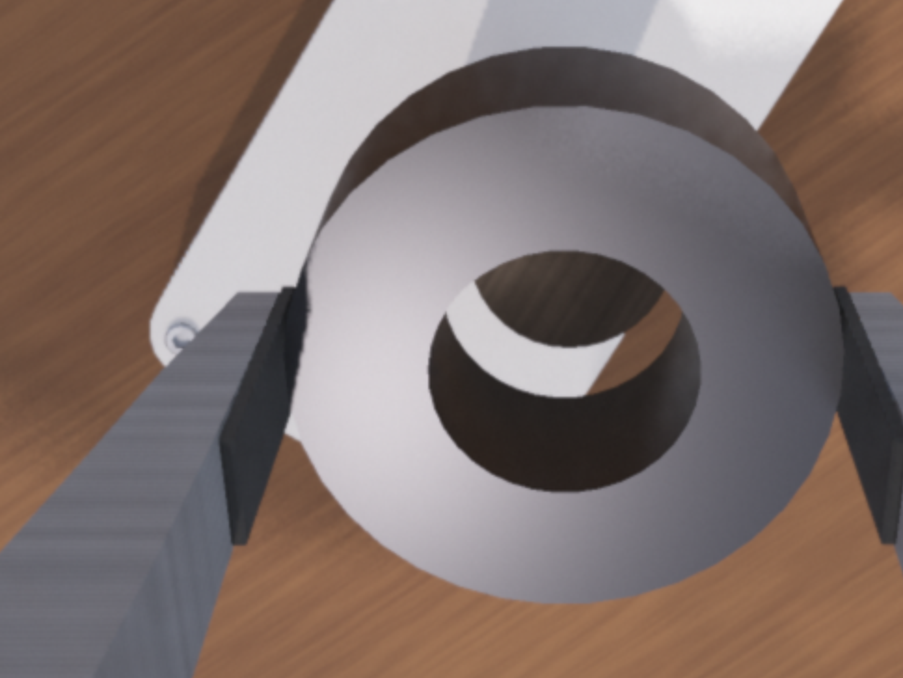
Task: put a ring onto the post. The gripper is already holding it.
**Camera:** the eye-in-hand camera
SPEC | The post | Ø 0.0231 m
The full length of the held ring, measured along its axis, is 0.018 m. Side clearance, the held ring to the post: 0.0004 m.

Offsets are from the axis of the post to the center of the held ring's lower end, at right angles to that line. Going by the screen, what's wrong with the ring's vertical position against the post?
It's low
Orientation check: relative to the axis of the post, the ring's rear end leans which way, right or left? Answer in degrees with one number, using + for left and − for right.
8
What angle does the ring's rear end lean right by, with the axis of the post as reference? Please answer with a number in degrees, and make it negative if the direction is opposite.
-8
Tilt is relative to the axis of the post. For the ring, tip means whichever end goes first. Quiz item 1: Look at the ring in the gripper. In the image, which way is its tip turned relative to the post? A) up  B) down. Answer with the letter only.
A
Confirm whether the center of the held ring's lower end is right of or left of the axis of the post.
Left
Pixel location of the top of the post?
(573, 247)
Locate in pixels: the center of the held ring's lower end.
(564, 290)
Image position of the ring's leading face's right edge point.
(810, 295)
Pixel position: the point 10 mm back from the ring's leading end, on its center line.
(564, 334)
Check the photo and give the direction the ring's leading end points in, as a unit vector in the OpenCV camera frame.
[-0.01, -0.46, 0.89]
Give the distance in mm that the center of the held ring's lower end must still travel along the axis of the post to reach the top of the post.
Unclear from nearly end-on: probably 5 to 22 mm. A look from the side would help.
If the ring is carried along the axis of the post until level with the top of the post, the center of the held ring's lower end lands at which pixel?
(543, 253)
